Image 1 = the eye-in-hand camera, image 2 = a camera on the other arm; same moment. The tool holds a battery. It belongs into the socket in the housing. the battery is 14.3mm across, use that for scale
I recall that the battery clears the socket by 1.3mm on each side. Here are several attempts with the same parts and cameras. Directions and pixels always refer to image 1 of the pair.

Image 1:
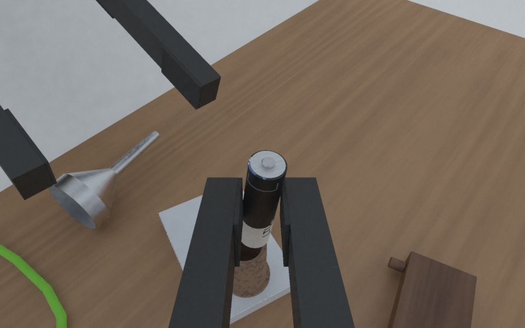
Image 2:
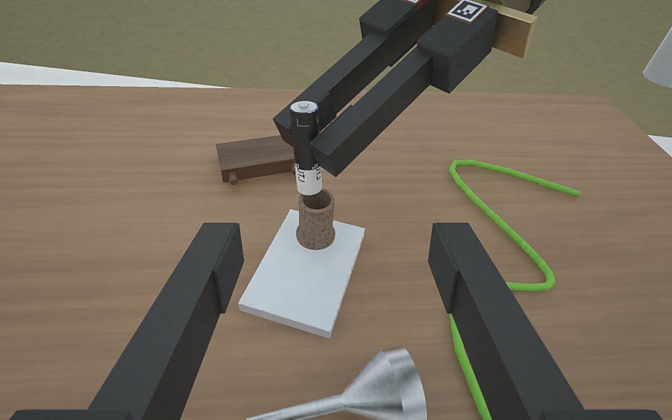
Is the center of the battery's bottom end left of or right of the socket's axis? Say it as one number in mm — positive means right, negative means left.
4.6
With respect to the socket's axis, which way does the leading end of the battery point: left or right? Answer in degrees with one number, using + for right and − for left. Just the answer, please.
-7
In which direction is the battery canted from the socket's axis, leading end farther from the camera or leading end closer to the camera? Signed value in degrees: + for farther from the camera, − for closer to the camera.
1

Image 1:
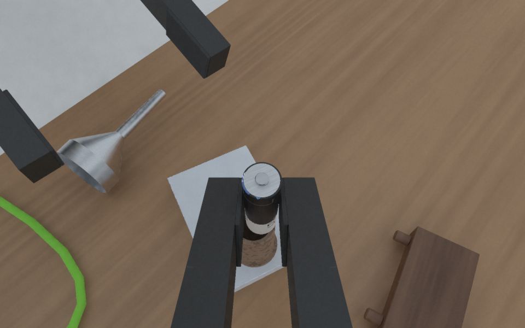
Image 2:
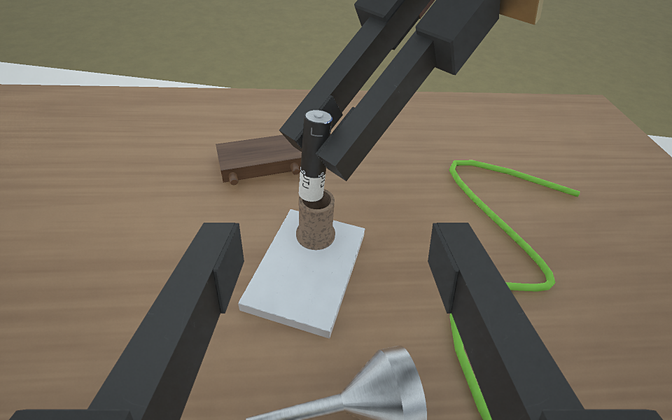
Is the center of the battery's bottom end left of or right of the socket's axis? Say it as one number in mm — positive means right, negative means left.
3.7
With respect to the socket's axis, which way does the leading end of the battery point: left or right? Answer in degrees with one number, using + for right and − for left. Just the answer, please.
0
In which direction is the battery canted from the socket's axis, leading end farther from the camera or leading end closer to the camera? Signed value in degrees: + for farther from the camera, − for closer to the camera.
6

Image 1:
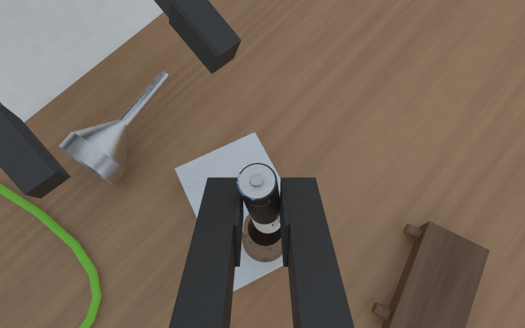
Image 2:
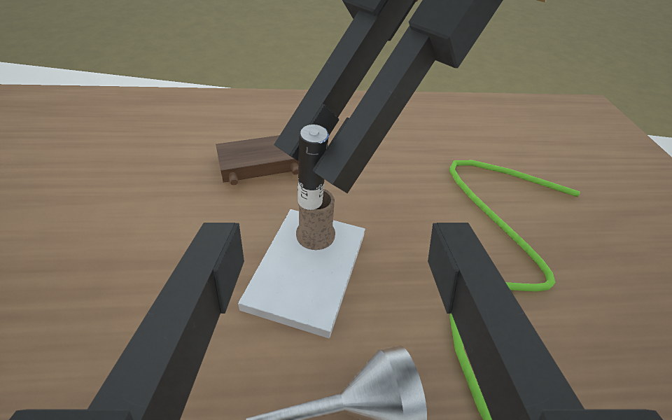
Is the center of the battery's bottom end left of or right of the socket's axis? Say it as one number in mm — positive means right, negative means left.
1.1
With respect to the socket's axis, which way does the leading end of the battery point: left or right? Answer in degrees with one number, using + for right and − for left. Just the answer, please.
5
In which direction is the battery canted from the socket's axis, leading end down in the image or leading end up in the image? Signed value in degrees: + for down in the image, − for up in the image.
3

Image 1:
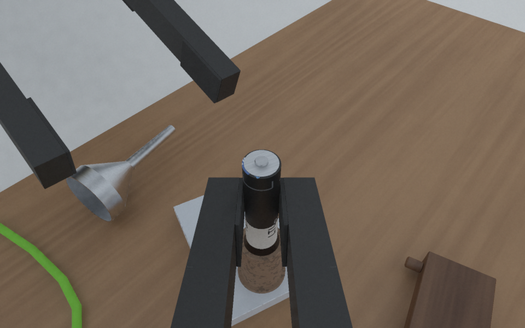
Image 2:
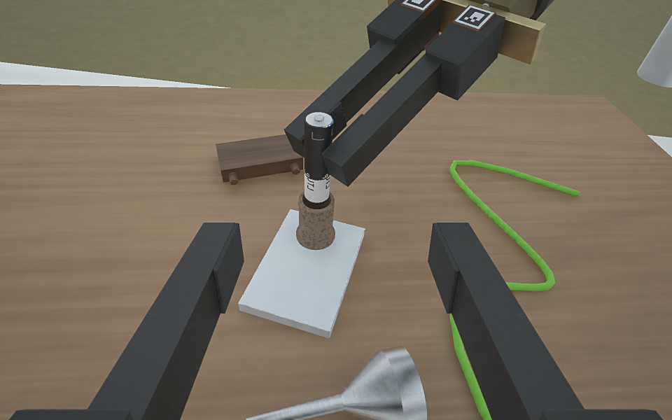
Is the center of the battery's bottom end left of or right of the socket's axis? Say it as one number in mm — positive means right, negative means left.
0.0
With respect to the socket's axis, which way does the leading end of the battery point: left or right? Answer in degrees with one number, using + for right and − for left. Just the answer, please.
0
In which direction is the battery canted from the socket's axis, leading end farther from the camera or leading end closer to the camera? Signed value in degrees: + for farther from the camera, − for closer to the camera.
0

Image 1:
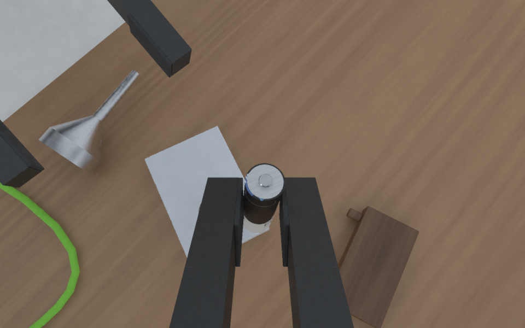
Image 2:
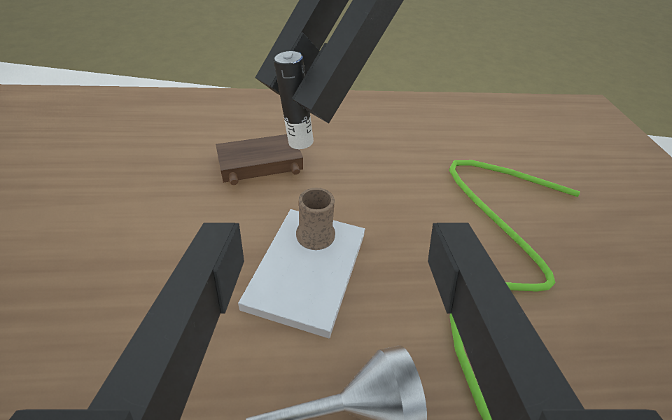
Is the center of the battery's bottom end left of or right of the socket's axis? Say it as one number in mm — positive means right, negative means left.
21.4
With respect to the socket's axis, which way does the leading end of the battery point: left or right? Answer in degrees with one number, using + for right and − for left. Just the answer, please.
-4
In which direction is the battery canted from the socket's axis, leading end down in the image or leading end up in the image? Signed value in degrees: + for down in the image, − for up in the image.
5
